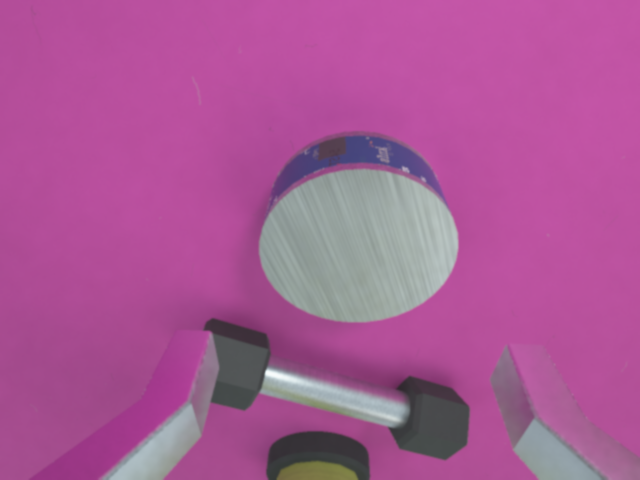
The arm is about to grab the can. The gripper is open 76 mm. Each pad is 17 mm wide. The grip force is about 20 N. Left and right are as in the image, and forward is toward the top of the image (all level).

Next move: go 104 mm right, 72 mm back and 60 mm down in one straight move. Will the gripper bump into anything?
No.
